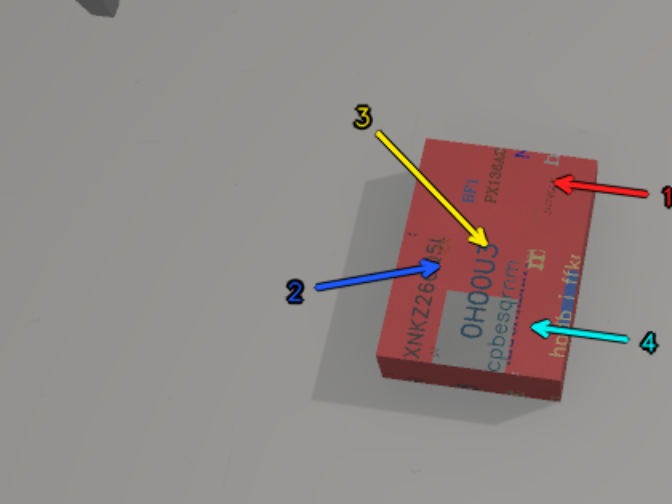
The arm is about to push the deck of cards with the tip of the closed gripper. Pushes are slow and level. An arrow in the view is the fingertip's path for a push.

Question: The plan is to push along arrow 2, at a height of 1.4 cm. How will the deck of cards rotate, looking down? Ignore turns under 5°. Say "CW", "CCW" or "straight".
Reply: straight
